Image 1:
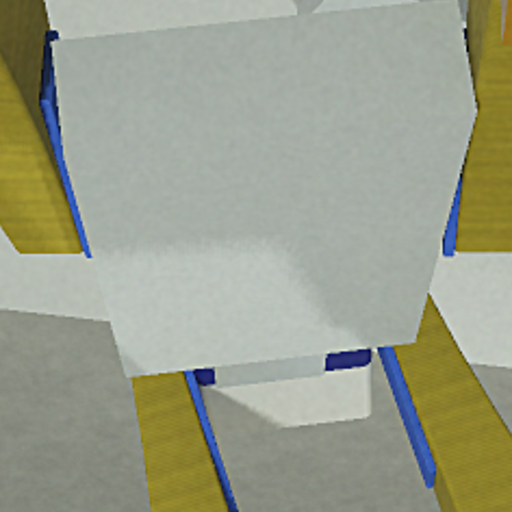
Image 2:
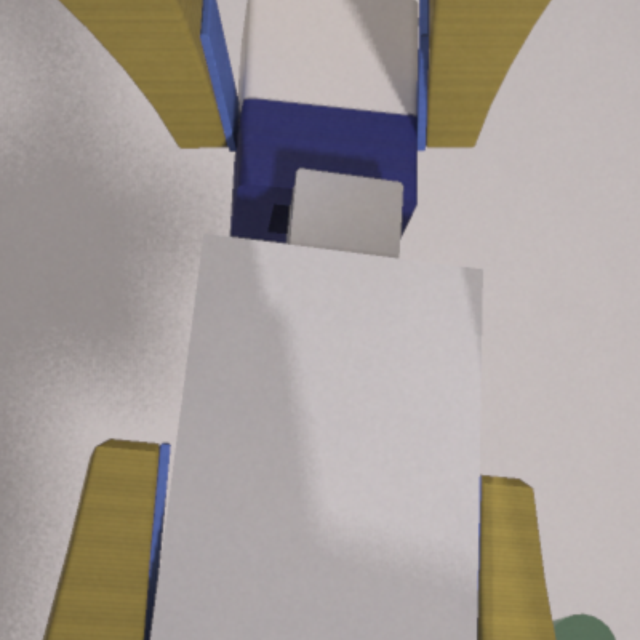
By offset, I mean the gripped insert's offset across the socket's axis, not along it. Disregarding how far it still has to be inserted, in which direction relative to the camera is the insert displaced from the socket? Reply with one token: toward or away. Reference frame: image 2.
toward

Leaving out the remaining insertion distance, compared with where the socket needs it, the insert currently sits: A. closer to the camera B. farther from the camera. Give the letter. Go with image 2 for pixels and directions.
A

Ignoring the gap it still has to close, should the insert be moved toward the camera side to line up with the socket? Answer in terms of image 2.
No

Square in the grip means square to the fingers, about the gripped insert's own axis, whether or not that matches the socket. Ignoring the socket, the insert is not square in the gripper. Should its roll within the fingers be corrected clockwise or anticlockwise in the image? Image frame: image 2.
Clockwise

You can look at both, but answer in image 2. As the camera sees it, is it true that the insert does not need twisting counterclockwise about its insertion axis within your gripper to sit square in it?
Yes

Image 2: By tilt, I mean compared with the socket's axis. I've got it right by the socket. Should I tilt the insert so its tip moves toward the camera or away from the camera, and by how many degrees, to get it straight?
Tip toward the camera, 6°

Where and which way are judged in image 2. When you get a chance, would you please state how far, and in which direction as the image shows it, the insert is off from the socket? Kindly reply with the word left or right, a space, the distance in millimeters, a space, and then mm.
right 2.9 mm

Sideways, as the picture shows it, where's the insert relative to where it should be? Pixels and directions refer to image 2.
Too far right

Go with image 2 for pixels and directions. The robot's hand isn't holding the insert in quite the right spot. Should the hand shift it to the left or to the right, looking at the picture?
It should shift it to the left.

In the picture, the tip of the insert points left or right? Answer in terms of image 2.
right

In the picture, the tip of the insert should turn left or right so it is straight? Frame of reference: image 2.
left
